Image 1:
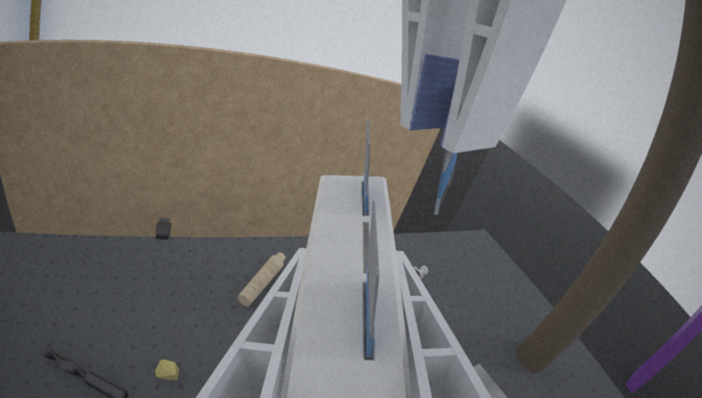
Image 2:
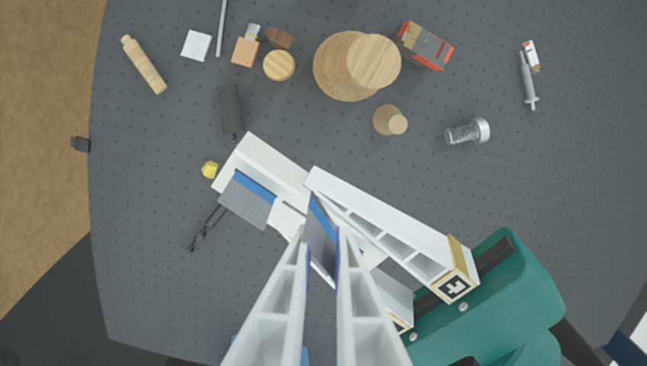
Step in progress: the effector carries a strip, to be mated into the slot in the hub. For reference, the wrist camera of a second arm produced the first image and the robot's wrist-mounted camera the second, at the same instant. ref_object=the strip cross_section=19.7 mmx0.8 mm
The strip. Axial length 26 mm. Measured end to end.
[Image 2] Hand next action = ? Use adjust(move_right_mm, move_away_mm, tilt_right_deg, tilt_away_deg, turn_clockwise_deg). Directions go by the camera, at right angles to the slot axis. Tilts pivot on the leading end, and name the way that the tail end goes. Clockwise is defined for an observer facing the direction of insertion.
adjust(-8.6, 15.4, 0, 0, -23)
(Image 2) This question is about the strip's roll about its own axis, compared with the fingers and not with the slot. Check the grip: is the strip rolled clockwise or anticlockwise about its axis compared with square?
Anticlockwise
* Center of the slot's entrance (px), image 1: (366, 244)
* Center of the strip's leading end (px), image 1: (444, 193)
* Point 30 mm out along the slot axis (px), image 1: (373, 132)
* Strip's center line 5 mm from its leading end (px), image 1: (448, 174)
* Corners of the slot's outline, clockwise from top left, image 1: (362, 221), (369, 221), (371, 272), (363, 272)
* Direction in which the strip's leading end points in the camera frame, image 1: [-0.02, 0.85, 0.52]
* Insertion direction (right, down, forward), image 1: [-0.02, 0.85, 0.52]
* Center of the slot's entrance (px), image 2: (302, 214)
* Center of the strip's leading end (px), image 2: (325, 211)
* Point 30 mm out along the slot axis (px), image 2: (291, 265)
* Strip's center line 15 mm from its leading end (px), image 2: (322, 239)
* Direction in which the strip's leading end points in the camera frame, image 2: [0.07, -0.52, 0.85]
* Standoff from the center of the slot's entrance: 15.9 mm
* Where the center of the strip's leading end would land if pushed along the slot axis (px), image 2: (328, 187)
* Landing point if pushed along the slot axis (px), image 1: (434, 246)
